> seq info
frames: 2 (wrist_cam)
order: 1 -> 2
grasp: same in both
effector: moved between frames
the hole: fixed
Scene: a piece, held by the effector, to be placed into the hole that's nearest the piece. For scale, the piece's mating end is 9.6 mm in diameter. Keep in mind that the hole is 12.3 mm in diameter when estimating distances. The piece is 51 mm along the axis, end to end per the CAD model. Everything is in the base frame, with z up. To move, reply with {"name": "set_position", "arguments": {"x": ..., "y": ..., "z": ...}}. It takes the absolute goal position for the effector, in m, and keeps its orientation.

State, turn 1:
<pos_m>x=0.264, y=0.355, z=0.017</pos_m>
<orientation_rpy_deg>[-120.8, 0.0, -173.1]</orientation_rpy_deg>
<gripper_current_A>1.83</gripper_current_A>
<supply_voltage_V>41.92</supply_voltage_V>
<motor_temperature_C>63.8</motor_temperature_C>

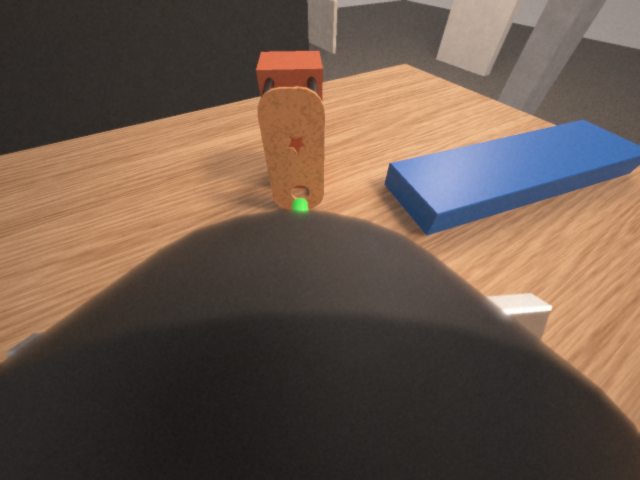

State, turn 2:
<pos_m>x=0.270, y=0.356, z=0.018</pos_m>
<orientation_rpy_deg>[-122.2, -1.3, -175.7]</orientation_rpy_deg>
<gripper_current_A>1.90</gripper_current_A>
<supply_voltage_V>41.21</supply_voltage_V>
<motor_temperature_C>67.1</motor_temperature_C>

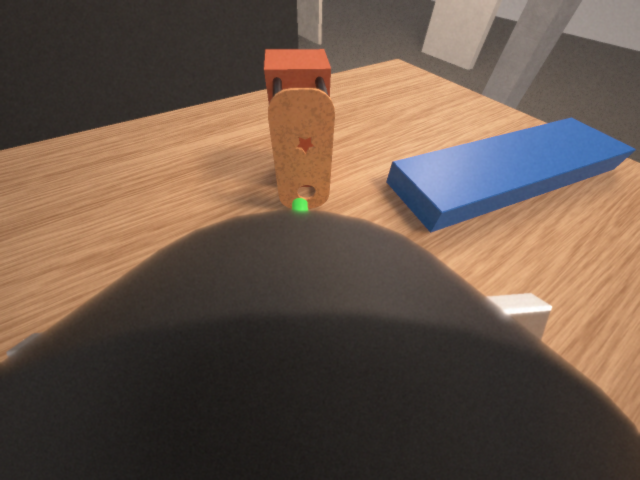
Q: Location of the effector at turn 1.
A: x=0.264, y=0.355, z=0.017
